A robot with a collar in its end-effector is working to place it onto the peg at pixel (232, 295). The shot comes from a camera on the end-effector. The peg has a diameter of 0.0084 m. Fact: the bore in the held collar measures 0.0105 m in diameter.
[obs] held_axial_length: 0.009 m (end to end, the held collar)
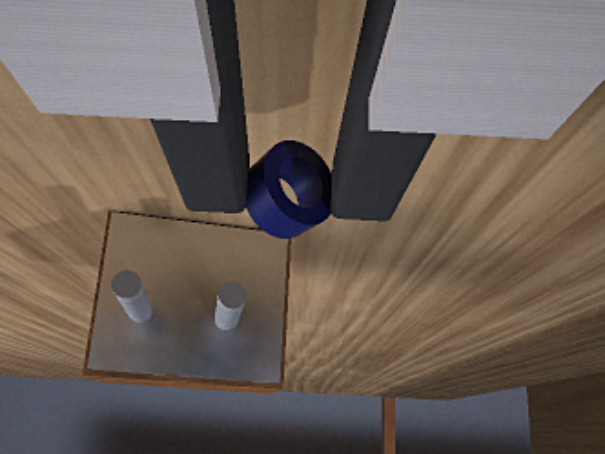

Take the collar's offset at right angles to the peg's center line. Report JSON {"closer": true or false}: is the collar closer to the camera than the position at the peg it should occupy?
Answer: {"closer": false}
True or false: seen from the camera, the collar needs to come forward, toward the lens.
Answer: True
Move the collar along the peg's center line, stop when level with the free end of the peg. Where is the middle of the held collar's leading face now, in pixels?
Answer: [254, 266]
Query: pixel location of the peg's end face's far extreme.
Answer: [236, 282]
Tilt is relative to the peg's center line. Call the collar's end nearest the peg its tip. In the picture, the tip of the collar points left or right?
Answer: left
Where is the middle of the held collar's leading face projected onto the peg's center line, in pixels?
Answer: [247, 238]
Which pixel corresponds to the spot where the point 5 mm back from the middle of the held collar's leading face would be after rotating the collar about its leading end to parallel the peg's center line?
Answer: [282, 188]
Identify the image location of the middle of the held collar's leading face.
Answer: [277, 200]
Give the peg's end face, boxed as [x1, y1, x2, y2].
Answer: [218, 281, 246, 308]
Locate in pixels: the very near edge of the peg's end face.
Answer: [228, 308]
